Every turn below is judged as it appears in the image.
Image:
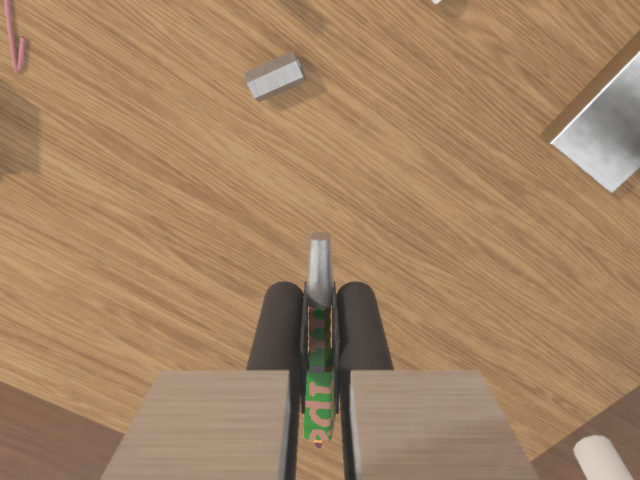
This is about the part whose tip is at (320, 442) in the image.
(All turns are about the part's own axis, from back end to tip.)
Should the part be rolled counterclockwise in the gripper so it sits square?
Yes
